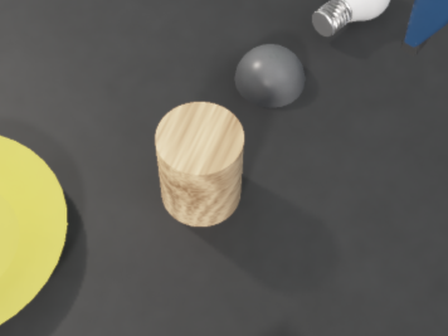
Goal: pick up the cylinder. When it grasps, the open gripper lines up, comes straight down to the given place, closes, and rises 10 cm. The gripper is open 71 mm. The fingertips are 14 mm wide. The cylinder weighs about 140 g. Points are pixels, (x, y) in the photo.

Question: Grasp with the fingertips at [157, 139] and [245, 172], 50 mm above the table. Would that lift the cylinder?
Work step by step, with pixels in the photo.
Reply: Way in: clear.
The fingers overlap it by 24 mm from their tips.
Width at the pads: 61 mm
Once gripped, the pads press on it head-on.
Weight: about 140 g
Center of mass: [200, 166], 1 mm horizontally from the middle of where it's gripped
The pads can hold that.
Answer: Yes.
